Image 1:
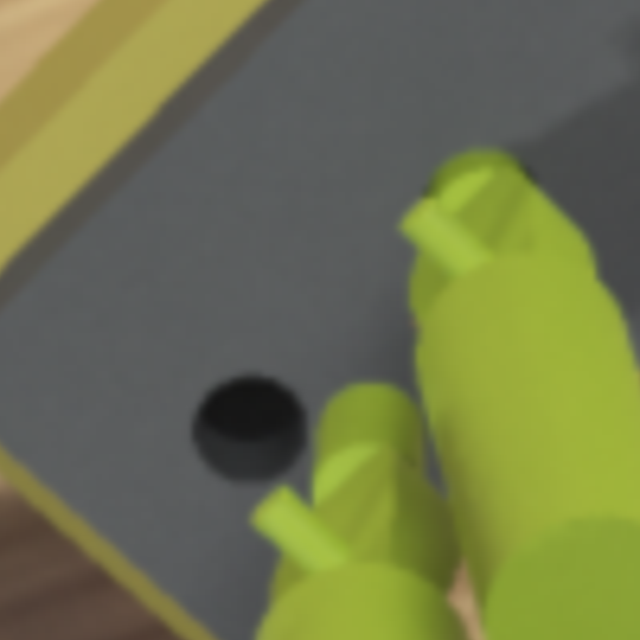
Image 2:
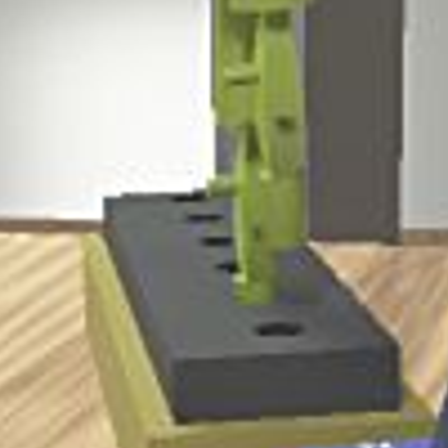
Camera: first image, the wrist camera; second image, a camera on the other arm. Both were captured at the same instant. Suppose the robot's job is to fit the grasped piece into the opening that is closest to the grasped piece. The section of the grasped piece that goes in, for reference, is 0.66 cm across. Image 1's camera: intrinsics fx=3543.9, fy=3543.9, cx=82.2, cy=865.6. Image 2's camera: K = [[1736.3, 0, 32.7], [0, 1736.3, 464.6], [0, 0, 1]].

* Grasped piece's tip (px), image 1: (371, 432)
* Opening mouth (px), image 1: (250, 429)
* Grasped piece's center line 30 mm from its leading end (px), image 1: (365, 627)
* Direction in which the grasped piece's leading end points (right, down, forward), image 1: [0.08, -0.46, 0.88]
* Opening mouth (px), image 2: (278, 329)
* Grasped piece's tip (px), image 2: (284, 244)
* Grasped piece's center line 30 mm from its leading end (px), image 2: (274, 41)
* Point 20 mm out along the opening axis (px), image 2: (277, 195)
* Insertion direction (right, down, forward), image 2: [0.05, 0.94, 0.34]
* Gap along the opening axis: 1.1 cm
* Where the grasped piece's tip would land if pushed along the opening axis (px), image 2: (285, 315)
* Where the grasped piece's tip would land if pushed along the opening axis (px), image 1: (362, 371)
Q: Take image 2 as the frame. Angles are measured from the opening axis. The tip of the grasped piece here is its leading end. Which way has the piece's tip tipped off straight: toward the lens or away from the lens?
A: Away from the lens, by 3°.
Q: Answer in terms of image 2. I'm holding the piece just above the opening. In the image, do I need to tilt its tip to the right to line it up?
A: No
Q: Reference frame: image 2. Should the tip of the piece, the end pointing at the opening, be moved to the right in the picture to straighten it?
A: No
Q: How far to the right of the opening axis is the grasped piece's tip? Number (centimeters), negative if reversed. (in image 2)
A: 0.1
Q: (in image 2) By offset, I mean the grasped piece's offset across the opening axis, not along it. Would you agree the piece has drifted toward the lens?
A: No
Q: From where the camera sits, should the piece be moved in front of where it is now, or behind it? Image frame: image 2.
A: in front
